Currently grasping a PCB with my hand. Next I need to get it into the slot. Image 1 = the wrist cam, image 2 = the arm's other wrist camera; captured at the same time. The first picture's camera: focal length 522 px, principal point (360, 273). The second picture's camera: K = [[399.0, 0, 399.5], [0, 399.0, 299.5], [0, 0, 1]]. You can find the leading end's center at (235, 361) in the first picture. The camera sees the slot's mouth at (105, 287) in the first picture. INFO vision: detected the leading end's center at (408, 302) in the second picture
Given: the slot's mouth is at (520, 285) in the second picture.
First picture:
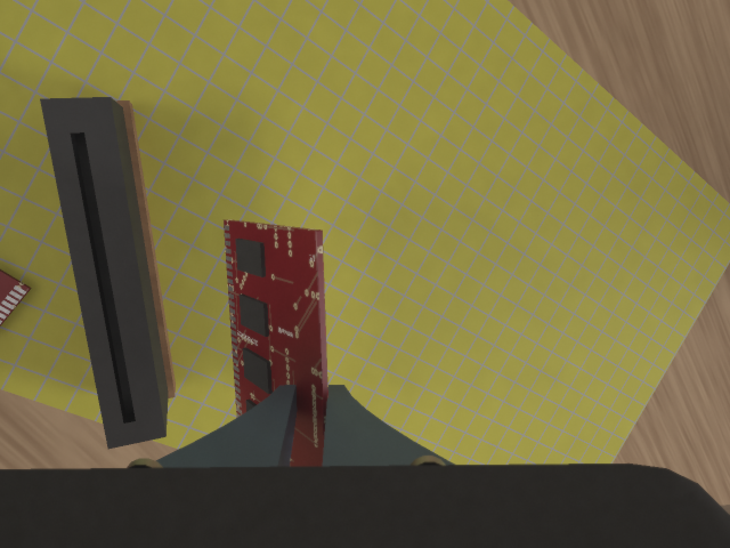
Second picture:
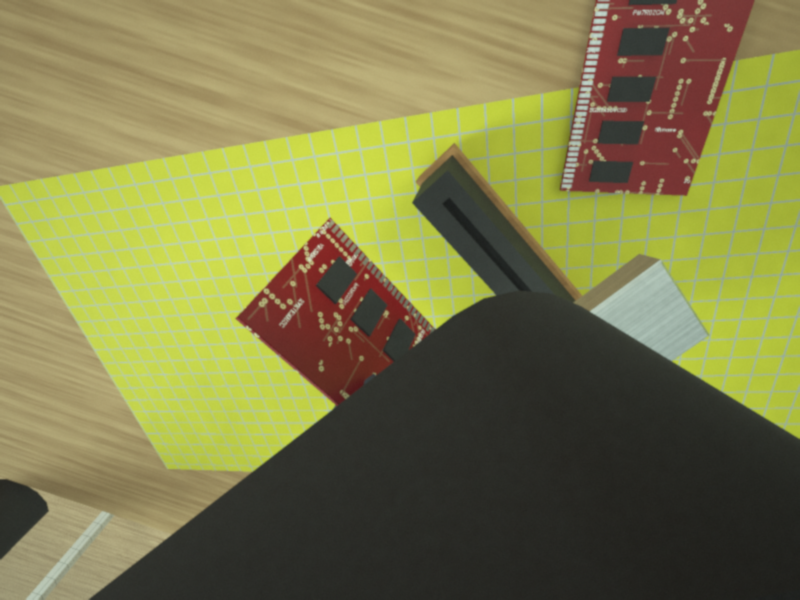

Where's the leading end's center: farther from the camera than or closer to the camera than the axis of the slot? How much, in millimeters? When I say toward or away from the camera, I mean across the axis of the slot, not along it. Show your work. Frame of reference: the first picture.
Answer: The first picture: leading end at (235, 361), slot at (105, 287)
The second picture: leading end at (408, 302), slot at (520, 285)
Let g be the gap along the axis, d the offset away from the first picture's camera, and s the offset to the right in the first picture
s ≈ 34.0 mm
In the first picture it looks 3.6 mm out along the axis: 0.26 g + 0.87 d - 0.41 s = 3.6
In the second picture it looks -2.2 mm out along the axis: 0.45 g - 0.86 d + 0.23 s = -2.2
Solving: g = 10.4 mm, d = 17.1 mm
Final answer: Farther, 17.1 mm
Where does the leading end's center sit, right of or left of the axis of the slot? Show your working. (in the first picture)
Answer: Leading end at (235, 361), slot at (105, 287)
Gap along the axis ≈ 10.3 mm
Pushed straight in, it lands at (232, 348)
Its miss has a component of 129.6 px right
Scale that way ≈ 3.81 px/mm
Offset = 129.6 / 3.81 = 34.0 mm
Final answer: Right
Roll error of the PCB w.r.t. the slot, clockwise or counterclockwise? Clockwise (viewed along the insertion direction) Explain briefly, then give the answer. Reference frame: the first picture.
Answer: Across its leading end, its midline runs from (226, 226) to (243, 485)
Matched to the slot, that would run from (217, 226) to (251, 482)
So it's rolled about 4° clockwise
Final answer: Clockwise
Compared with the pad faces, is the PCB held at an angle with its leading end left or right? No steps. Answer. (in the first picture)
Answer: Left
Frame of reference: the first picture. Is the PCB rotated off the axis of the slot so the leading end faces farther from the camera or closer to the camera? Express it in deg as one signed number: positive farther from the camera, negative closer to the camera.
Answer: 5
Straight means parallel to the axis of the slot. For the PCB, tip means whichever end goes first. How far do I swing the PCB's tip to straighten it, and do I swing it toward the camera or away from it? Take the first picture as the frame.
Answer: 5°, toward the camera
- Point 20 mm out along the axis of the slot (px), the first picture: (93, 307)
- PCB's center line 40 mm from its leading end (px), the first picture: (309, 410)
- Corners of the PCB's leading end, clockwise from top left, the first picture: (223, 226), (229, 225), (246, 484), (241, 486)
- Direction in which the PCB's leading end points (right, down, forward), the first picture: [-0.58, -0.13, 0.80]
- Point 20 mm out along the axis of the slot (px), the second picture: (526, 314)
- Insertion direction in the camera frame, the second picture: [0.16, -0.47, 0.87]
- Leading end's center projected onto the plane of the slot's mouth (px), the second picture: (412, 289)
